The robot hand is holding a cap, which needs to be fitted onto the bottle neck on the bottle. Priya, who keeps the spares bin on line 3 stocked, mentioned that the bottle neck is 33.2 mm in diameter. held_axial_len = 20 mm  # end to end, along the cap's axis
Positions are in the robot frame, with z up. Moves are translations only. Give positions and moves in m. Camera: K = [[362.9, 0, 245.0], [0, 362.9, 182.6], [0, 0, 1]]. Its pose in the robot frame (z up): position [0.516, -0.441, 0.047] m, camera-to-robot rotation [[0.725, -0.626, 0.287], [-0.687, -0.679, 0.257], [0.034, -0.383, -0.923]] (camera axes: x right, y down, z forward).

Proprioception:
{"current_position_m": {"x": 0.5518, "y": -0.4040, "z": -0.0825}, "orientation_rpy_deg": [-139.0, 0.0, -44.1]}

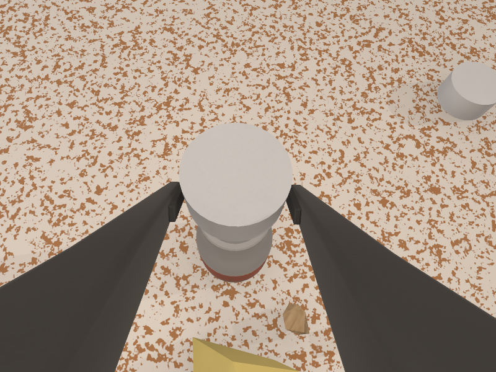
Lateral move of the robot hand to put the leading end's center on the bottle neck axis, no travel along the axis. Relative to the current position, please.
{"x": 0.0000, "y": 0.0000, "z": 0.0000}

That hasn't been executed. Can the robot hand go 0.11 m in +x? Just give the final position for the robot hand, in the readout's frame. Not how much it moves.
{"x": 0.6618, "y": -0.4040, "z": -0.0825}
